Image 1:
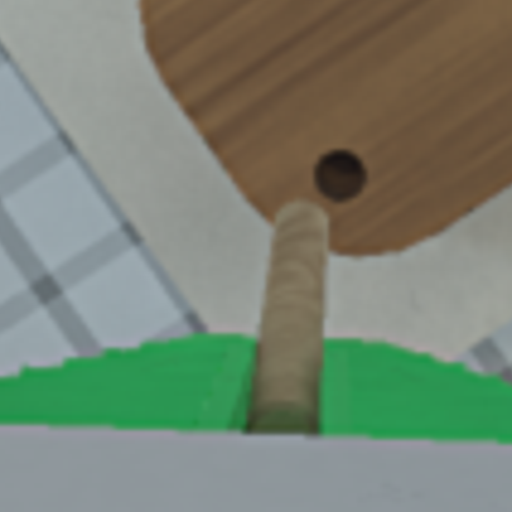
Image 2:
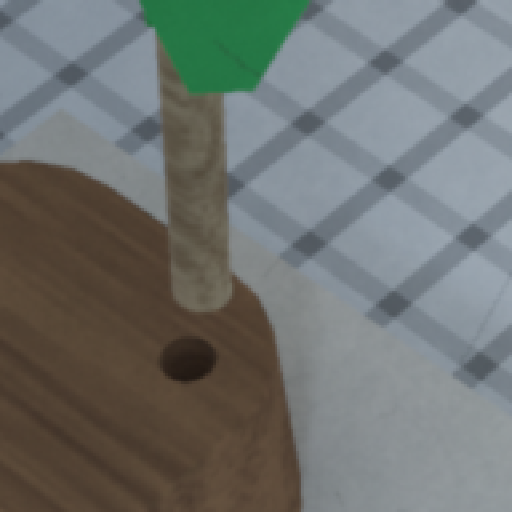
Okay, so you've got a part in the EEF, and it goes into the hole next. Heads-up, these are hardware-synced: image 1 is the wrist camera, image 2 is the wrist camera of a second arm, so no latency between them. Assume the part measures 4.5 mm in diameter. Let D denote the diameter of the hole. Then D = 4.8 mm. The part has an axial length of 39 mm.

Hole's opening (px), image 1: (339, 175)
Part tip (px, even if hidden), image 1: (301, 225)
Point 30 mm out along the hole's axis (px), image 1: (313, 253)
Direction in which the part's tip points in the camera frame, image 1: [-0.05, -0.23, 0.97]
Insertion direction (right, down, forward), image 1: [0.00, -0.11, 0.99]
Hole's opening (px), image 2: (187, 359)
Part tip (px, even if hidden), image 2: (202, 295)
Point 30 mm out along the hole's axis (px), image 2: (121, 84)
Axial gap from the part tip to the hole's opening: 10 mm
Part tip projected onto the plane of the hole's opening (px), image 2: (220, 377)
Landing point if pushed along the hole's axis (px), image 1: (311, 201)

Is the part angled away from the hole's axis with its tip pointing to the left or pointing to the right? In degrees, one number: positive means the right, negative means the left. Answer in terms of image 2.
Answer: -7

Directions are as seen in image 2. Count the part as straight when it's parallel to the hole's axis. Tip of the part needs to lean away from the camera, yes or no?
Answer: Yes

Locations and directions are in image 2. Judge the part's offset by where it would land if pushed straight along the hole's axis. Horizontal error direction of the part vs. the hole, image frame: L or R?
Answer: R

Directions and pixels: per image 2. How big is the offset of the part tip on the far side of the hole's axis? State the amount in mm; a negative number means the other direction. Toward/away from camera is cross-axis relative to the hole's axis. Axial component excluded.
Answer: -3
